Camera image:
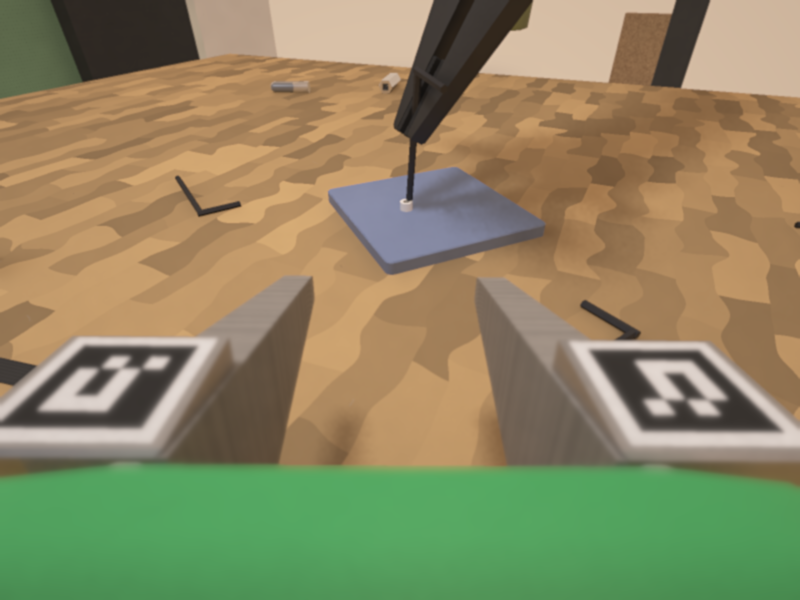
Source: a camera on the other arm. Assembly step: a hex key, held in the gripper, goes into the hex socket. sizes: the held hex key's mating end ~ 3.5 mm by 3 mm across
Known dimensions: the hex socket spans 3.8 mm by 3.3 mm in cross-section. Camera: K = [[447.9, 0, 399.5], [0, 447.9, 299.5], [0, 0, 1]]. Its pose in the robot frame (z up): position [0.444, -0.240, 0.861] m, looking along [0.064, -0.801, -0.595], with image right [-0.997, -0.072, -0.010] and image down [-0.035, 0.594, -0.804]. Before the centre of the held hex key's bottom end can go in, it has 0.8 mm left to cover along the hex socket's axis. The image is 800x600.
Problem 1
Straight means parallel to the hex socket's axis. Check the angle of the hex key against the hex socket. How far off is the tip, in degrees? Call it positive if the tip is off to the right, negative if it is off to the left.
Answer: -3°
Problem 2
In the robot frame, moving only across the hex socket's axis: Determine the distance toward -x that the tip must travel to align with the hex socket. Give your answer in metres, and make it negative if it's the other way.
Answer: -0.001
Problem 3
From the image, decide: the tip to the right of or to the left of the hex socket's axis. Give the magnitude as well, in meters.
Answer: 0.001 m right
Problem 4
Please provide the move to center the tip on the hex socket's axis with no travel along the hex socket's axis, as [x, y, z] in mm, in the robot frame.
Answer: [1.5, 0.7, 0.0]
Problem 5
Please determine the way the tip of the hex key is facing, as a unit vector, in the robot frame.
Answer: [0.07, -0.13, -0.99]
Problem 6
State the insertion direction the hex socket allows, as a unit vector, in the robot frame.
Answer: [0.00, 0.00, -1.00]
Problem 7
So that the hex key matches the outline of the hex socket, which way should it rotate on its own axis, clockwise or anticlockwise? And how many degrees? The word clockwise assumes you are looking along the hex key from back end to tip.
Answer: Can't tell exactly from this view: somewhere between 54° clockwise and 14° anticlockwise. A closer look or another angle would help.
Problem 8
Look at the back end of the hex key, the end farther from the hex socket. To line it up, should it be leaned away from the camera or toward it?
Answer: Away
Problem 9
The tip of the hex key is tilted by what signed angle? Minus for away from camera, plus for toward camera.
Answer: -8°
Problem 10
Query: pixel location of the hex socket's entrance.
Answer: (406, 201)
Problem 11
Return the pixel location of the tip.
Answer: (409, 199)
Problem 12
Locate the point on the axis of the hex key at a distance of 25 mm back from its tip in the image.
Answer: (412, 153)
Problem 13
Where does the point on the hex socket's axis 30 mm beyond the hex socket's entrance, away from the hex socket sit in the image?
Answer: (406, 142)
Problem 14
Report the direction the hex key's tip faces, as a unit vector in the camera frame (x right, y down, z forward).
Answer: [-0.05, 0.72, 0.70]
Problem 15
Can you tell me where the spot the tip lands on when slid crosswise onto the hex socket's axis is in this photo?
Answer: (406, 200)
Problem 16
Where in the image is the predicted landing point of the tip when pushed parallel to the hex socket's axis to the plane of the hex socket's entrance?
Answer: (409, 201)
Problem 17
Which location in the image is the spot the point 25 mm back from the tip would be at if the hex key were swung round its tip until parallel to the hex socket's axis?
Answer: (409, 151)
